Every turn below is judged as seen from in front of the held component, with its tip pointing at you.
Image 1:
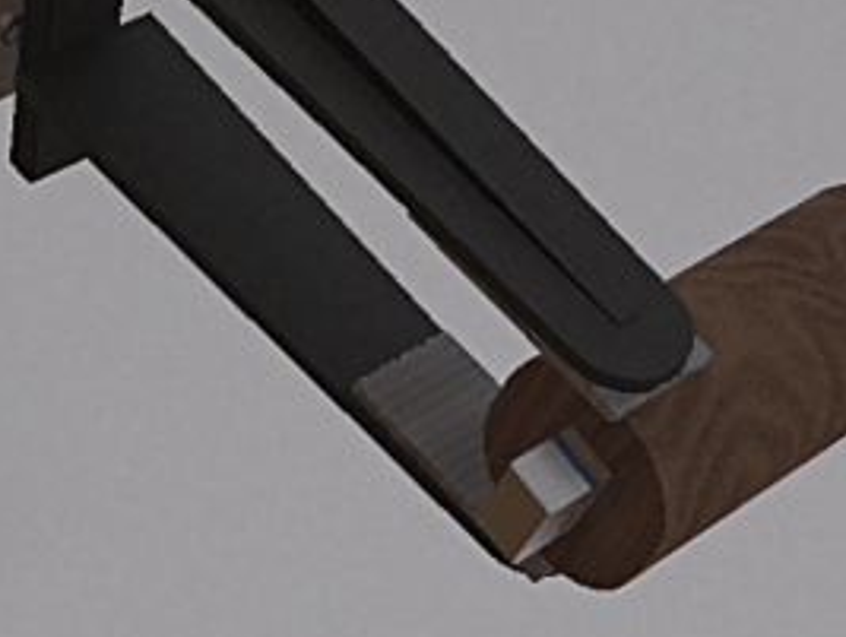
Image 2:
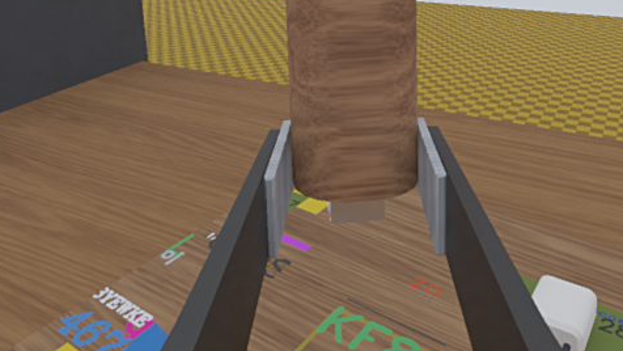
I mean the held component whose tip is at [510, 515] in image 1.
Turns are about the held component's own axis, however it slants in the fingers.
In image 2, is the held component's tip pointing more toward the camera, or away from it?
away
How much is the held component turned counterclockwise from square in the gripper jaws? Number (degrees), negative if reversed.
-8
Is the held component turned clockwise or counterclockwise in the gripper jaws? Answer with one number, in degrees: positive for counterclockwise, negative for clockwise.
-8
